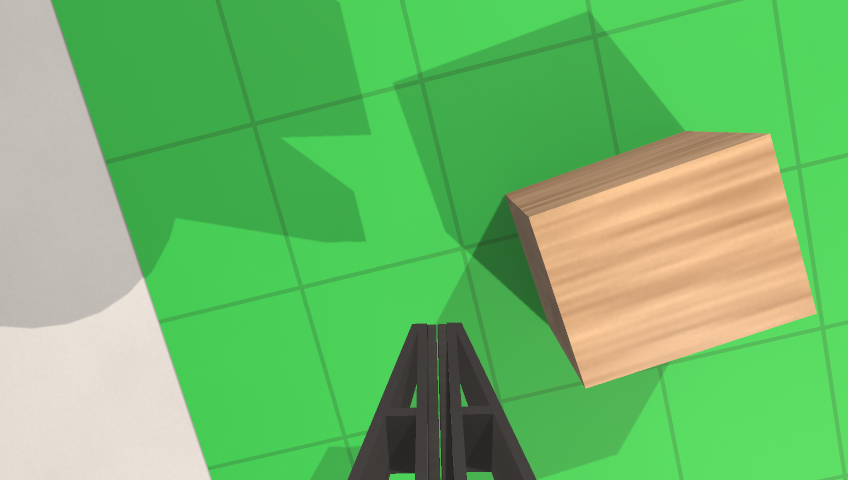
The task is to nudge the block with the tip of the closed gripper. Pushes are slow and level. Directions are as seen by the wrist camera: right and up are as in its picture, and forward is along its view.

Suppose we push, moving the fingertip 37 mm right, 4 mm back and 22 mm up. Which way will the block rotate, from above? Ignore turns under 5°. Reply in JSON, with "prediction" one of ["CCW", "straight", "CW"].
{"prediction": "CW"}

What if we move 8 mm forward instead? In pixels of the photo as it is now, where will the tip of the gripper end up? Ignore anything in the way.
(436, 337)

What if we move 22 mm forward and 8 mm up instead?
(435, 290)

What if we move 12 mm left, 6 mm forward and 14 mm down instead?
(377, 410)

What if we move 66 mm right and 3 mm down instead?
(797, 362)

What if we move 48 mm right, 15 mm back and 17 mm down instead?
(732, 460)
